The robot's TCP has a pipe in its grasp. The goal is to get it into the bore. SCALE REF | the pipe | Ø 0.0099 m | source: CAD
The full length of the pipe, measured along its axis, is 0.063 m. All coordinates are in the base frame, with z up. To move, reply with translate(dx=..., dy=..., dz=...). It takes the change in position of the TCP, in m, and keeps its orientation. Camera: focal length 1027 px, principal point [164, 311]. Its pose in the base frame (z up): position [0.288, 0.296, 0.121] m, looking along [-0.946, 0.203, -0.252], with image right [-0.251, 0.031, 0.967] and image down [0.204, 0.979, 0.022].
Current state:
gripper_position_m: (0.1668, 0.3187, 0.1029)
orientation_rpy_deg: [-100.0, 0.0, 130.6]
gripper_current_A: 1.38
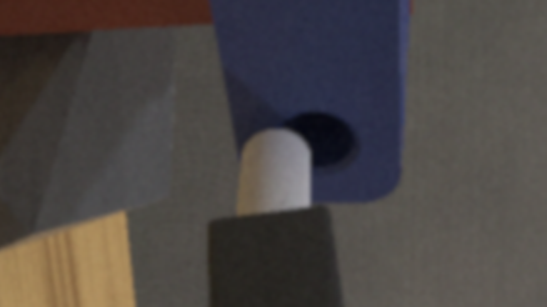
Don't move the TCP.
translate(dx=0.0000, dy=0.0000, dz=0.0000)

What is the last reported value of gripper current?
1.38 A

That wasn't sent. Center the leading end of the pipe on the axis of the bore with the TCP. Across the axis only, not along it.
translate(dx=0.0003, dy=-0.0003, dz=0.0055)
